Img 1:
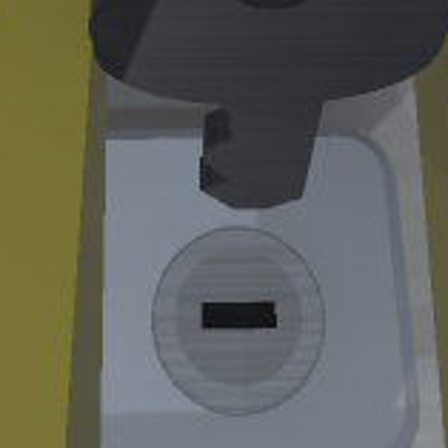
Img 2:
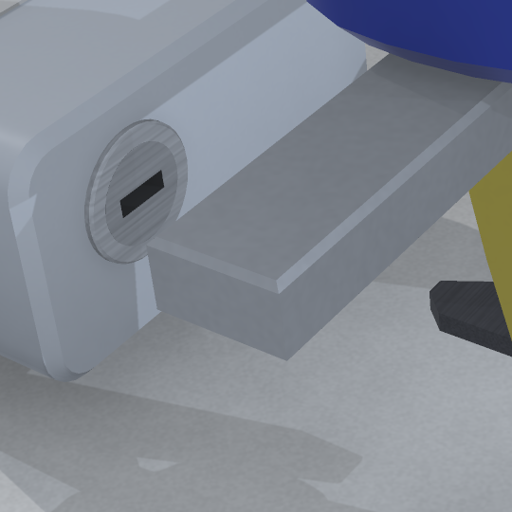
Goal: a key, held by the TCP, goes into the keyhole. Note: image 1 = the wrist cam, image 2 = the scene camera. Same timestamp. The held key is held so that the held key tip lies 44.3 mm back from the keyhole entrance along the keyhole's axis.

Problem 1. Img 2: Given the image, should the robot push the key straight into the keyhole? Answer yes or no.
Yes. It's lined up and straight, so guide it straight in.
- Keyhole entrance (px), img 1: (238, 315)
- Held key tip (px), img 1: (249, 194)
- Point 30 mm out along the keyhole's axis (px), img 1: (245, 241)
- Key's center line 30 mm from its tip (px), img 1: (264, 42)
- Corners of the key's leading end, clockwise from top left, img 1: (233, 178), (263, 177), (264, 209), (234, 210)
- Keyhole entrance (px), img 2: (142, 193)
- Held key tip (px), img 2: (435, 294)
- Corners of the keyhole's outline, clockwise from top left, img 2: (119, 200), (161, 169), (164, 187), (122, 218)
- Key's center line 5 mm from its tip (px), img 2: (473, 308)
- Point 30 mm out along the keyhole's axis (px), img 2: (332, 259)
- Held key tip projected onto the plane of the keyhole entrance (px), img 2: (142, 193)
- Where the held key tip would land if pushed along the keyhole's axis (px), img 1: (238, 316)
